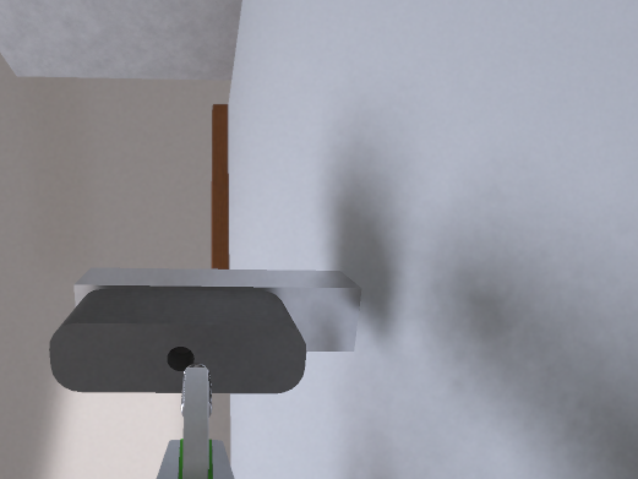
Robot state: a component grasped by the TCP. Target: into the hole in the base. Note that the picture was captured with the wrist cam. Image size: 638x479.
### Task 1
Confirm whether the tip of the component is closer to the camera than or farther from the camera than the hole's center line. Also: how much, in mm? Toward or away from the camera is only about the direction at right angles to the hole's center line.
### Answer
1.3 mm closer
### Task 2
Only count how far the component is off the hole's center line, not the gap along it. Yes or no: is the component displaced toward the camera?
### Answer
Yes
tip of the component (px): (196, 374)
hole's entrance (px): (180, 359)
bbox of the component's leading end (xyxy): [183, 362, 210, 386]
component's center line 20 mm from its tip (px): (196, 411)
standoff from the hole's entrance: 12.3 mm
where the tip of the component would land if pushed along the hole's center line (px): (197, 356)
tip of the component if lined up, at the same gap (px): (178, 377)
